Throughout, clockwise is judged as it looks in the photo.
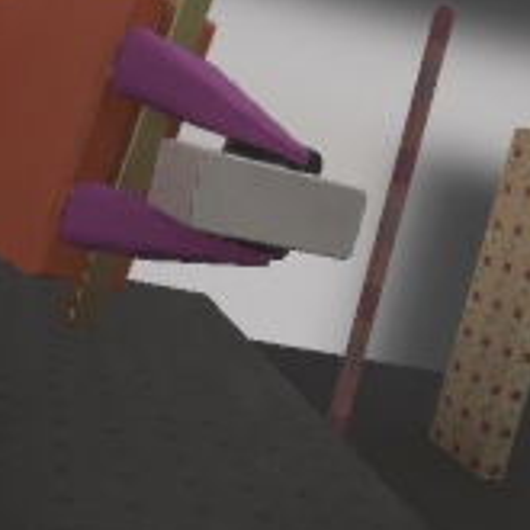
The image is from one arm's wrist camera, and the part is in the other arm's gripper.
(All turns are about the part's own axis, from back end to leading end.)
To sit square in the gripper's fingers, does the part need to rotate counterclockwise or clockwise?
clockwise
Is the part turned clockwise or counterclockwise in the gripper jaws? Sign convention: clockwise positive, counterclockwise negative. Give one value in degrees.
-6
